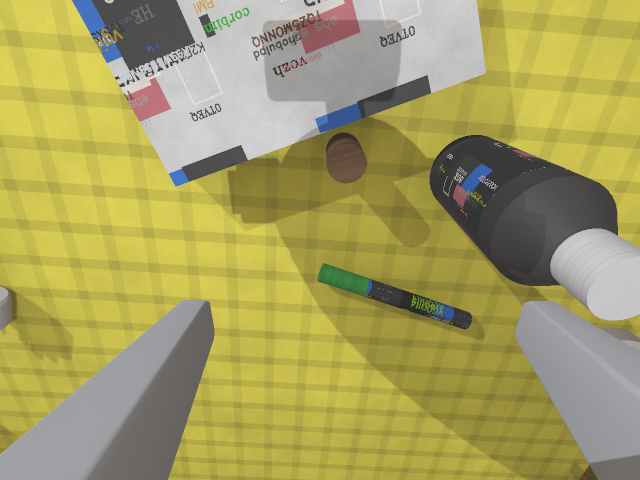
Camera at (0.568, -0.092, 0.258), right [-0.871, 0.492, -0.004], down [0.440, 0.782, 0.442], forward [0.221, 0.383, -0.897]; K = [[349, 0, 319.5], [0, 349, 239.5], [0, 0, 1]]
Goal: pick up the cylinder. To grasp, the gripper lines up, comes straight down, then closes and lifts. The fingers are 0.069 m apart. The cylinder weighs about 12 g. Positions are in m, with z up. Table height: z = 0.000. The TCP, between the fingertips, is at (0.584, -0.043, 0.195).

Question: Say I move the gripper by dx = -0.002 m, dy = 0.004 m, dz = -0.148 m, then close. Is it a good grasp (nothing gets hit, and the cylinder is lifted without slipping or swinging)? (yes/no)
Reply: no

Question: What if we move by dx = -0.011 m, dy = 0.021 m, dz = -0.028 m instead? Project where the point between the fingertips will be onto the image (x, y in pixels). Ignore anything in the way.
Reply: (417, 293)

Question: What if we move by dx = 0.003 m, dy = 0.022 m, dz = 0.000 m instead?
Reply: (394, 383)
